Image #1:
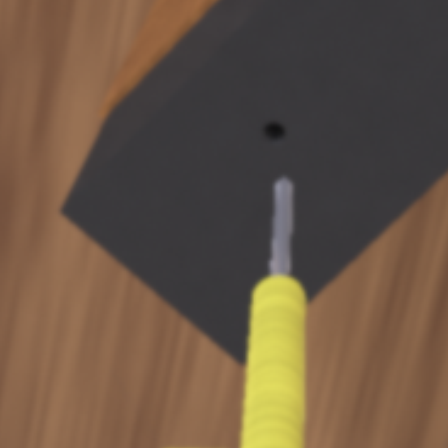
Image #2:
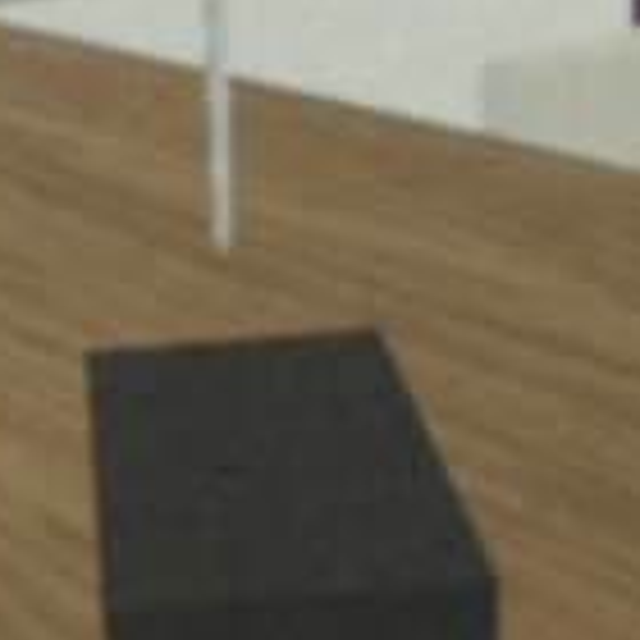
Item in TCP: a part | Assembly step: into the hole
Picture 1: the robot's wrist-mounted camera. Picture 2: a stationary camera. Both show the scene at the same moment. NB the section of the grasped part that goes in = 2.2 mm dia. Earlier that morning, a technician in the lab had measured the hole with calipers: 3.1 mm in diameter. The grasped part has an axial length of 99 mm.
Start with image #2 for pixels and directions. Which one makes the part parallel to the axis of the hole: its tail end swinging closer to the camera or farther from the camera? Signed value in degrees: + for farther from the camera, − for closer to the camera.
-5

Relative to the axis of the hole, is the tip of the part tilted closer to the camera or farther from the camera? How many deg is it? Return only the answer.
5° closer

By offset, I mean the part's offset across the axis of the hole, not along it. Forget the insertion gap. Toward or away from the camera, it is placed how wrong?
Too far away from the camera

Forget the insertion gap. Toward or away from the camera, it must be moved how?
Toward the camera
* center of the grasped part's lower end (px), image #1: [284, 177]
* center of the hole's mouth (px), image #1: [274, 132]
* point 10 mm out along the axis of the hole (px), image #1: [268, 159]
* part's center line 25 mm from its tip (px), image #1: [281, 251]
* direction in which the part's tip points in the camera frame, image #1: [0.01, -0.25, 0.97]
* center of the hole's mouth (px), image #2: [230, 467]
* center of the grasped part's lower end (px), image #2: [223, 264]
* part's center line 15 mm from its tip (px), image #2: [218, 126]
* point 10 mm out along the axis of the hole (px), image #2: [225, 384]
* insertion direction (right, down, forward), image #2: [0.05, 0.88, 0.48]
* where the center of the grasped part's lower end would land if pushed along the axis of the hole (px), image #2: [234, 452]
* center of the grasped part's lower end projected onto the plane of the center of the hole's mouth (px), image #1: [297, 117]
